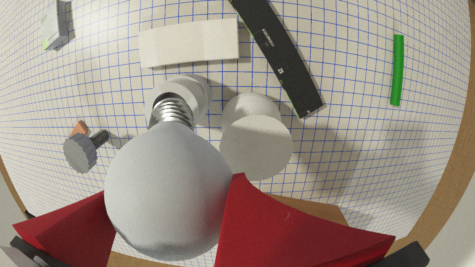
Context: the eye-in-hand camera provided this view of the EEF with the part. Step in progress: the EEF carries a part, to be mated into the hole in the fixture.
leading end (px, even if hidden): (172, 115)
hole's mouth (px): (170, 111)
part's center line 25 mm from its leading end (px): (170, 142)
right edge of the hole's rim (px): (189, 111)
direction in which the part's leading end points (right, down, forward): [-0.25, -0.58, 0.77]
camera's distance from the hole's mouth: 13.0 cm
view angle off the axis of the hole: 25 deg
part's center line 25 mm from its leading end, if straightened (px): (156, 131)
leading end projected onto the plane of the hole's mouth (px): (178, 110)
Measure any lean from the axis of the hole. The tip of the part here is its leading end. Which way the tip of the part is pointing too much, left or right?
It points too much to the left.
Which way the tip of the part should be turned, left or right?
It should be turned to the right.
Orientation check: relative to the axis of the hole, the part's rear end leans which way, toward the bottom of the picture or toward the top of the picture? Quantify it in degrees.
15 deg down
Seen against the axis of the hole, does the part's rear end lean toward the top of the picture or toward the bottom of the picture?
down
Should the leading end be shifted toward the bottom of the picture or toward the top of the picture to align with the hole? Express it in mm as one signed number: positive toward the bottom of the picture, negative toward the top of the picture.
1.0
